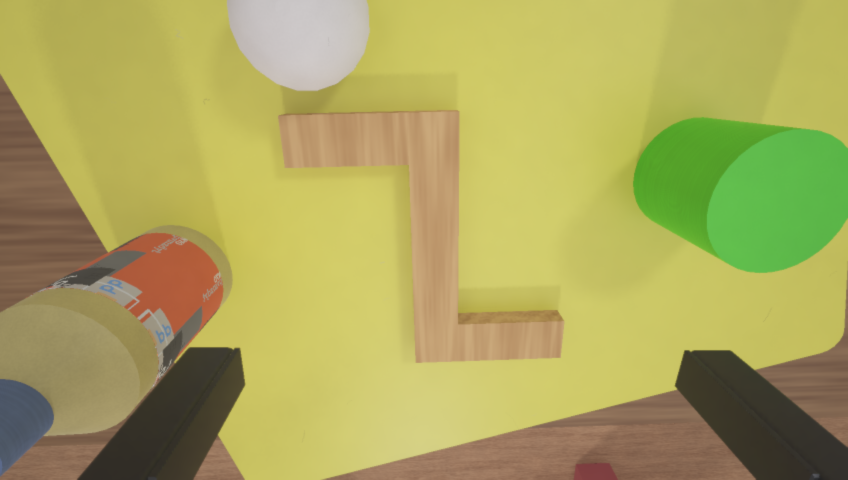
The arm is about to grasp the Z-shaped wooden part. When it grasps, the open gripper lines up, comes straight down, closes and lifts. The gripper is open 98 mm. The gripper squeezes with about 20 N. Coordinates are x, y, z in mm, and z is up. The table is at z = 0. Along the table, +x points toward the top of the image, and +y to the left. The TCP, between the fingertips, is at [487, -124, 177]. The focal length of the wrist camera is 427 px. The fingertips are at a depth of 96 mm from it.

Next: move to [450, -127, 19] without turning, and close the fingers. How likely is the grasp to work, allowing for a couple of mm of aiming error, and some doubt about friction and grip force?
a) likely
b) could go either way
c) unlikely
c

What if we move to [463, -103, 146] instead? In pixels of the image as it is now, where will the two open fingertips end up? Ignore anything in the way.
[222, 368] and [539, 369]

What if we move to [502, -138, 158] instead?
[316, 266] and [697, 271]

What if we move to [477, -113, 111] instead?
[280, 280] and [540, 283]

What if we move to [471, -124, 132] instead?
[299, 321] and [591, 324]
